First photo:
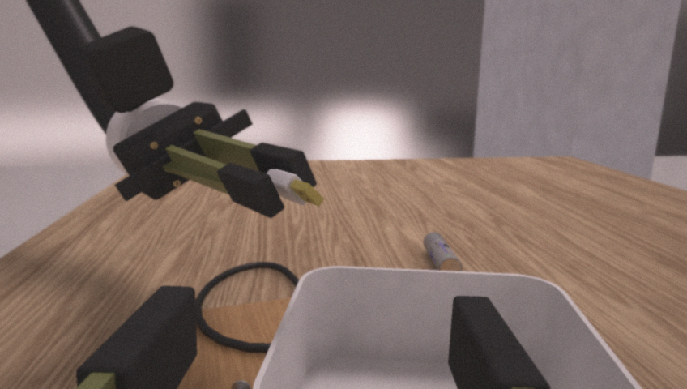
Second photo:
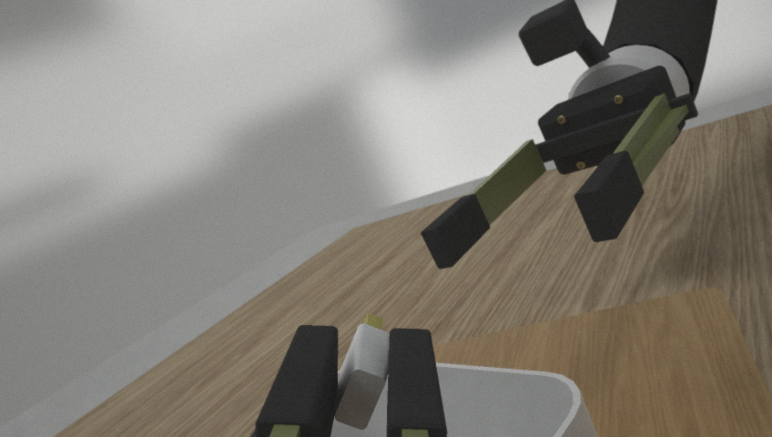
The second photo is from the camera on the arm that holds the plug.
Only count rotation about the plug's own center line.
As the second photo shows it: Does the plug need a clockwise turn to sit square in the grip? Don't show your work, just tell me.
no

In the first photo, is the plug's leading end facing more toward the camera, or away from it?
toward
